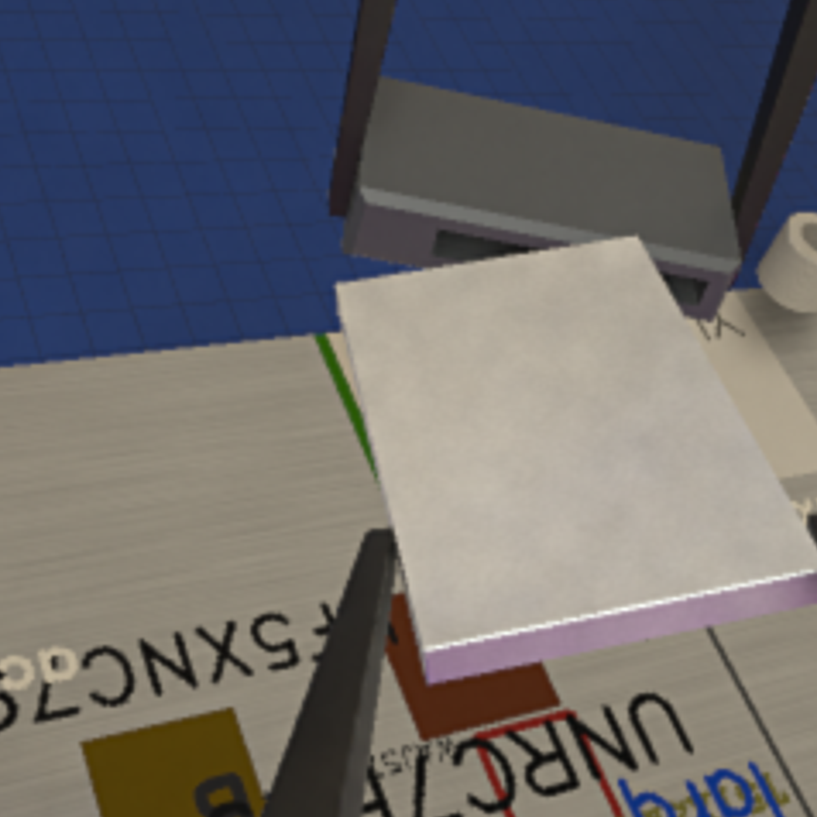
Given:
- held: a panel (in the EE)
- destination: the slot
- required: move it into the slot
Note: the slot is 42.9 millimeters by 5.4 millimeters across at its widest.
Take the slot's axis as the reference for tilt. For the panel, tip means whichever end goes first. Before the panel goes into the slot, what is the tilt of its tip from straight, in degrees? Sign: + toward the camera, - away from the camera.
-11°
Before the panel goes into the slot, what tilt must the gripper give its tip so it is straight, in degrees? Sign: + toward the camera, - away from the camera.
+11°
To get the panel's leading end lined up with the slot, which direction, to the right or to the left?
Right
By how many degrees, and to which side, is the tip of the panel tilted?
12° to the left
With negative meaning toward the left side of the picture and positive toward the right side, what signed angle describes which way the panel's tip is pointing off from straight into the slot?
-12°
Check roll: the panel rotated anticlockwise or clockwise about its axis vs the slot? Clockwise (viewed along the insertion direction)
Anticlockwise
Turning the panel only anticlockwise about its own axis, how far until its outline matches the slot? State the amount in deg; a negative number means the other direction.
-17
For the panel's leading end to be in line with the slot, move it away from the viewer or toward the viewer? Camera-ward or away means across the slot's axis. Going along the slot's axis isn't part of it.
Away
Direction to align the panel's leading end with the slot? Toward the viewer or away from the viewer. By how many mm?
16.3 mm away
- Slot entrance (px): (571, 268)
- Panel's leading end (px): (489, 273)
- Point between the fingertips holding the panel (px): (601, 536)
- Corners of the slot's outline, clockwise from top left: (438, 229), (709, 281), (698, 306), (430, 255)
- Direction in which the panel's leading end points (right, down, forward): [-0.23, -0.46, 0.86]
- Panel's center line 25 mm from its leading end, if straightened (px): (490, 406)
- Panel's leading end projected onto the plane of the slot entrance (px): (488, 188)
